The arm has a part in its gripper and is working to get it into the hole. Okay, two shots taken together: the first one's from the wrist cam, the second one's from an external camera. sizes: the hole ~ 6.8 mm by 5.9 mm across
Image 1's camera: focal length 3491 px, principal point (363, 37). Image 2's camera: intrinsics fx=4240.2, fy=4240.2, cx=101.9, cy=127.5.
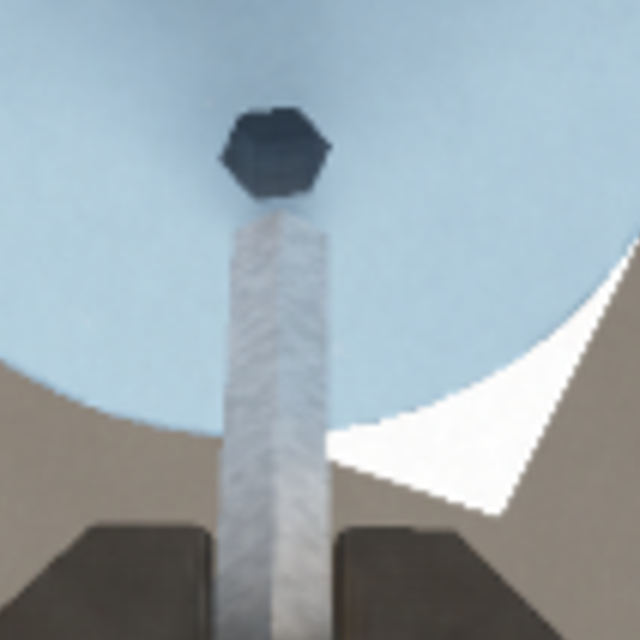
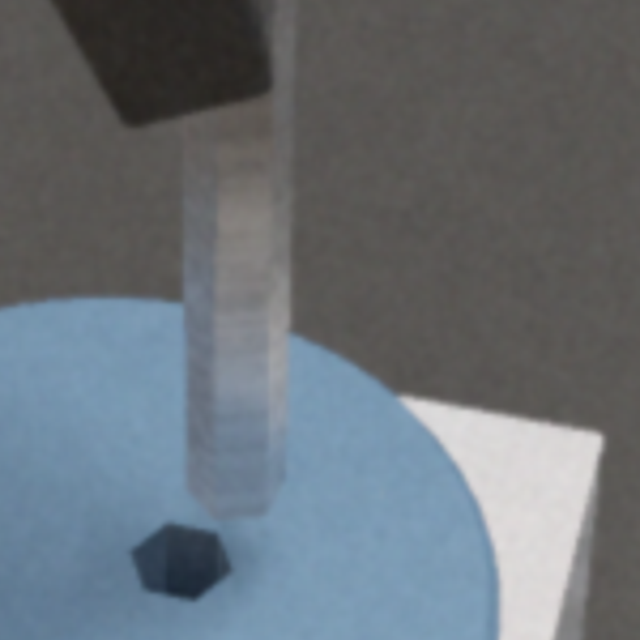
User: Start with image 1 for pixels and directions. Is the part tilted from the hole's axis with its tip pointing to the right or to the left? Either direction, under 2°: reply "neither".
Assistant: neither

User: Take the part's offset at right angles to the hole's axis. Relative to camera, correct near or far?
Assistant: Near

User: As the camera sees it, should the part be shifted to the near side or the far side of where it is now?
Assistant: the near side

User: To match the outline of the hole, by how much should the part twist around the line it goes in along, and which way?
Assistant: Clockwise, 21°.

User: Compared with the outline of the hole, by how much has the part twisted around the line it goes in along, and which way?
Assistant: Anticlockwise, 21°.
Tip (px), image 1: (279, 254)
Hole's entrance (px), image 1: (275, 153)
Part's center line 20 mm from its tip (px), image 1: (276, 429)
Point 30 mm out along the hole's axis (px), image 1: (276, 410)
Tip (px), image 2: (235, 489)
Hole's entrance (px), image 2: (181, 561)
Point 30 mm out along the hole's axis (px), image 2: (180, 233)
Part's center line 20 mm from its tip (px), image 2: (237, 272)
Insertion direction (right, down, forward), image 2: [0.01, 0.72, 0.70]
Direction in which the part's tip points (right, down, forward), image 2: [0.02, 0.71, 0.71]
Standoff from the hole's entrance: 0.0062 m
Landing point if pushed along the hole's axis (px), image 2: (234, 553)
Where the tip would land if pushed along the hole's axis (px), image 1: (279, 205)
